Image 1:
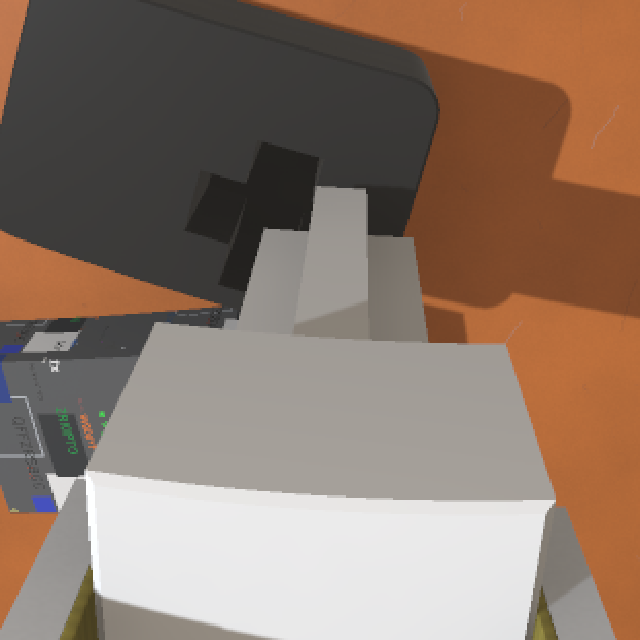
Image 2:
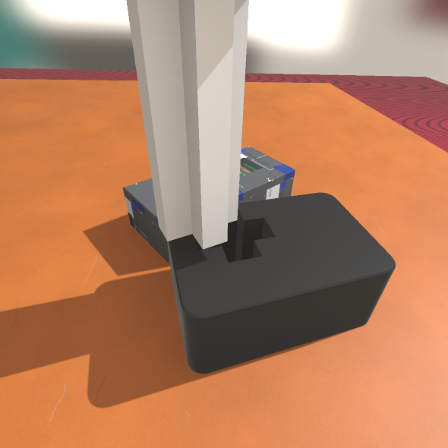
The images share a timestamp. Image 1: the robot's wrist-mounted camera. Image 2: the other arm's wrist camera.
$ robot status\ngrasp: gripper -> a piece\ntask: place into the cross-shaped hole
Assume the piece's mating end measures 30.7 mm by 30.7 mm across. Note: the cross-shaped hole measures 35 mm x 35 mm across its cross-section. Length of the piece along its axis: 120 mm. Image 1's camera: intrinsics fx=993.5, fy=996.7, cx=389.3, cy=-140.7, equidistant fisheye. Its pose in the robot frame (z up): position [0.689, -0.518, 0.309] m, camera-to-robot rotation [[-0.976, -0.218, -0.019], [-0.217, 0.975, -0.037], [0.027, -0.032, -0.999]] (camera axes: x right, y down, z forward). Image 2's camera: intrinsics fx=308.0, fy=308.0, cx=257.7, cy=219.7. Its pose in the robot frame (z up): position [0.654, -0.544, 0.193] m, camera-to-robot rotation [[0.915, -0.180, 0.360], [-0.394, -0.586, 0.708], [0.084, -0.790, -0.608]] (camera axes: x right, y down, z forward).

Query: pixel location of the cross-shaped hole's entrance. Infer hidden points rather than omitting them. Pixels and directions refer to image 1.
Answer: [270, 223]
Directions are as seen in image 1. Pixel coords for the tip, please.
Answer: [337, 256]
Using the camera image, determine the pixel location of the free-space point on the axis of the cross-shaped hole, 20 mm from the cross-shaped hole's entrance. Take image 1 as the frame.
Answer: [261, 256]
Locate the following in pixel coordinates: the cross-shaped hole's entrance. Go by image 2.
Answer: [233, 232]
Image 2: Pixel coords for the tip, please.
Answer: [199, 223]
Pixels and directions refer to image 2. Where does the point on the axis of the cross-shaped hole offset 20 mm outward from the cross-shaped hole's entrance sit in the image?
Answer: [235, 195]
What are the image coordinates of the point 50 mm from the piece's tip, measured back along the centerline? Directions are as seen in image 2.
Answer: [194, 100]
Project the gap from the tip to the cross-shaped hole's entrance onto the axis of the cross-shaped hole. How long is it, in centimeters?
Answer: 0.8 cm
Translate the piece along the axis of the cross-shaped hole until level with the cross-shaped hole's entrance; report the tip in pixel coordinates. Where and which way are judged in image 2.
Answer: [199, 237]
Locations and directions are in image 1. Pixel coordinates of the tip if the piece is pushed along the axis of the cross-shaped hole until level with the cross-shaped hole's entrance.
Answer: [338, 243]
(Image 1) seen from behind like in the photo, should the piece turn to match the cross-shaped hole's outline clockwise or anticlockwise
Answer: clockwise
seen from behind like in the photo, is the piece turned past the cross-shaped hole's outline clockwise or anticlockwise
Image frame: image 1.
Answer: anticlockwise
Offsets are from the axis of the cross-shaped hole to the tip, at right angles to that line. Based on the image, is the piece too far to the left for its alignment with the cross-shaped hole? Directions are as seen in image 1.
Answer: No
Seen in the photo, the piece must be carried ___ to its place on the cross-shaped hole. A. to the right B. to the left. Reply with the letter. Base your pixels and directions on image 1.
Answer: B
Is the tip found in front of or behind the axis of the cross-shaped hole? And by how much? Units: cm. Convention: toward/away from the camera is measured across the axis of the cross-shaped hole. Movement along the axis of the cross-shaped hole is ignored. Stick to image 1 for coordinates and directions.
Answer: behind, 0.2 cm
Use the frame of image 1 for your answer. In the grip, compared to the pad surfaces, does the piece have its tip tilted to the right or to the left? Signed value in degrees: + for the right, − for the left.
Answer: 0
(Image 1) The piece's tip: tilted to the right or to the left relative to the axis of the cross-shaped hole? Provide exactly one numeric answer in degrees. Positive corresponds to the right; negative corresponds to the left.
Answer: 0
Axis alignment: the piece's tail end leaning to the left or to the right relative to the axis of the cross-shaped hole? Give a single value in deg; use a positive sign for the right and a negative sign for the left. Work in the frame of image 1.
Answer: 0
